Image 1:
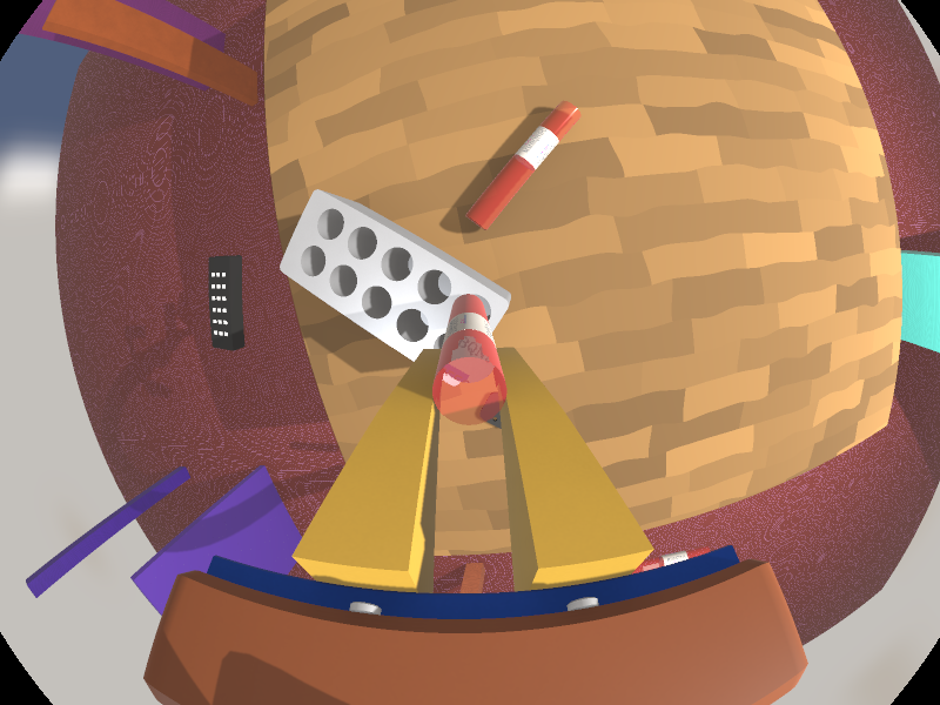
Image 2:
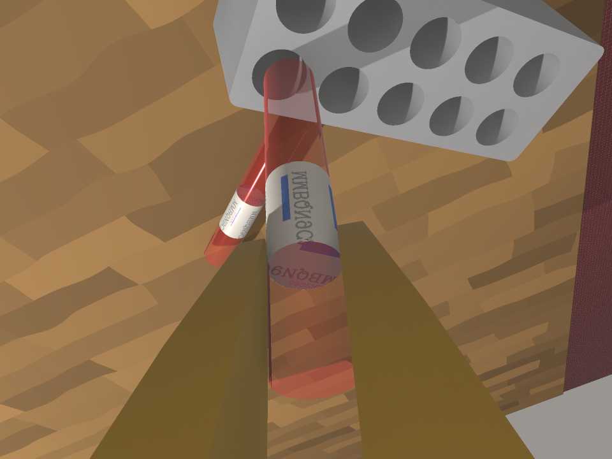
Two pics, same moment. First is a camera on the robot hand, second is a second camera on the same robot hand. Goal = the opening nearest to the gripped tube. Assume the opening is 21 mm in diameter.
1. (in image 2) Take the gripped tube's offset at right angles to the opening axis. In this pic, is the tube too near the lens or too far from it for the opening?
Too far
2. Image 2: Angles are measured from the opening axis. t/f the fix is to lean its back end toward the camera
false
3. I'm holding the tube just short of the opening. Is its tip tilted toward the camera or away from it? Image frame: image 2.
Away from the camera.
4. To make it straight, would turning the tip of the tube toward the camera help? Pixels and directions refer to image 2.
Yes
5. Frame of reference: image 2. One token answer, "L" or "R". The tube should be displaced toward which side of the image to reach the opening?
L
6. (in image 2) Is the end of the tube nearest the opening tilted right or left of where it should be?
right
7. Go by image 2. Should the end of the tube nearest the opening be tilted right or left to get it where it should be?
left
